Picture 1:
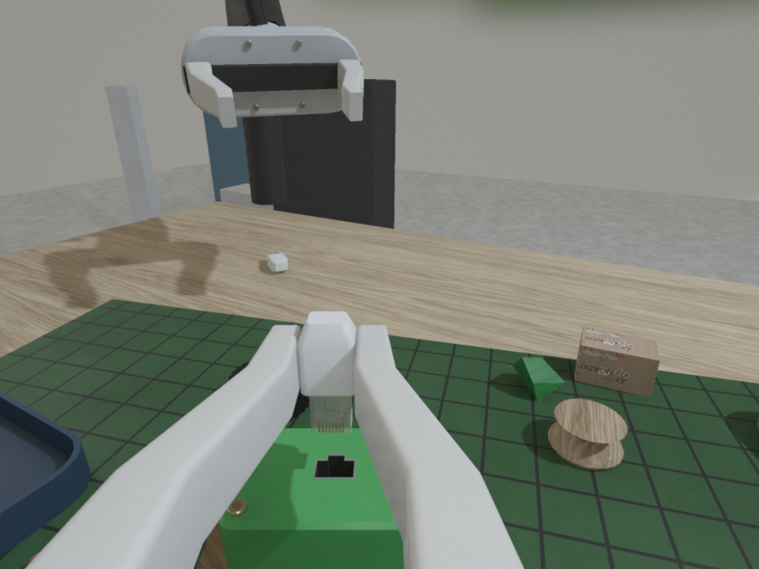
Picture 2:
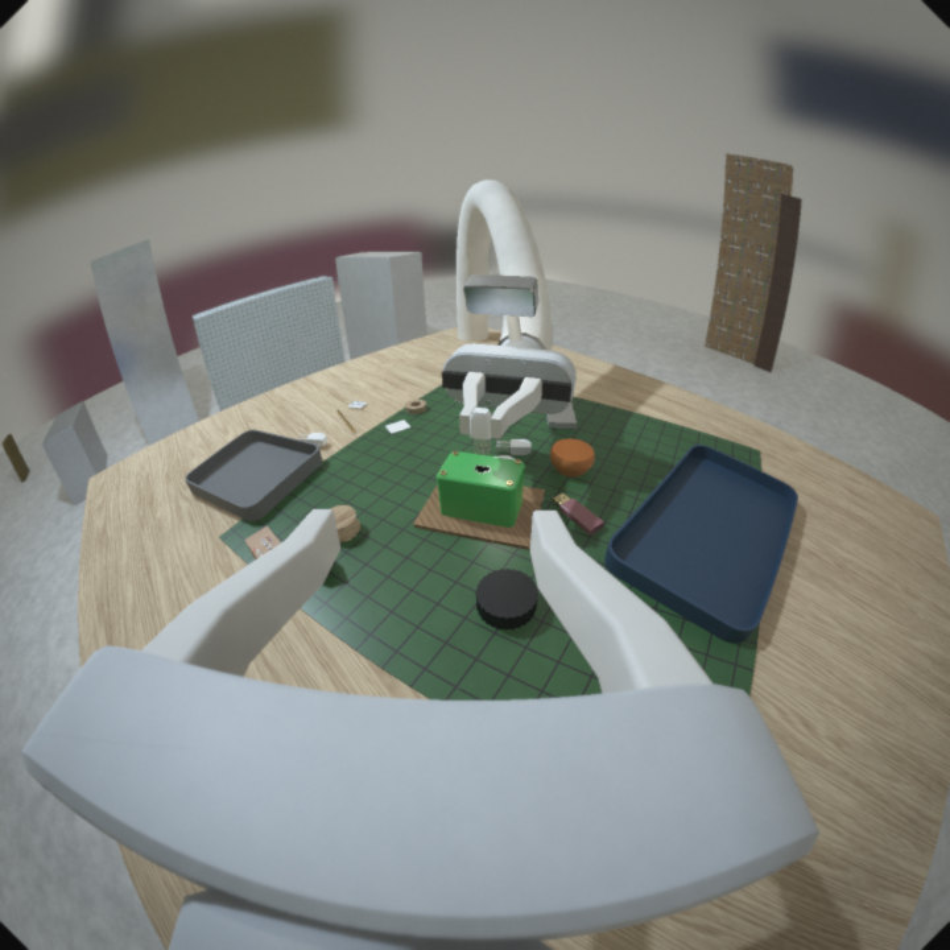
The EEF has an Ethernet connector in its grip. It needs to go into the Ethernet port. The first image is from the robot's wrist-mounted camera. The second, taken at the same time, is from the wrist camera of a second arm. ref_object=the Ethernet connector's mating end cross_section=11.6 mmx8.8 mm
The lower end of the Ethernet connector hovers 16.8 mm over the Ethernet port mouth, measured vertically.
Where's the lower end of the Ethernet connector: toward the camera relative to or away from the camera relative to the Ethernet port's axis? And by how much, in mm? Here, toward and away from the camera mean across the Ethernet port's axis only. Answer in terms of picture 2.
0 mm
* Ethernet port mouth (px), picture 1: (334, 469)
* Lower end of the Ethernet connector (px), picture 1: (332, 426)
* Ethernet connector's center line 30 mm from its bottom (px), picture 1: (328, 339)
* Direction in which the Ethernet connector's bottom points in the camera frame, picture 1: [0.00, 0.92, 0.39]
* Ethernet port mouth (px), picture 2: (482, 468)
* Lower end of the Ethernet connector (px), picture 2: (482, 451)
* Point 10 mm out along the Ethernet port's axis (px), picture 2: (482, 458)
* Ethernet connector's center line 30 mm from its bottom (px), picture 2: (481, 418)
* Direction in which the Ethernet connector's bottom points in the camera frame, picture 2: [0.03, 0.80, 0.59]
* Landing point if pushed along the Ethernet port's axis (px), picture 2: (482, 468)
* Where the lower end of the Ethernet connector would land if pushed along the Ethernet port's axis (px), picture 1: (334, 468)
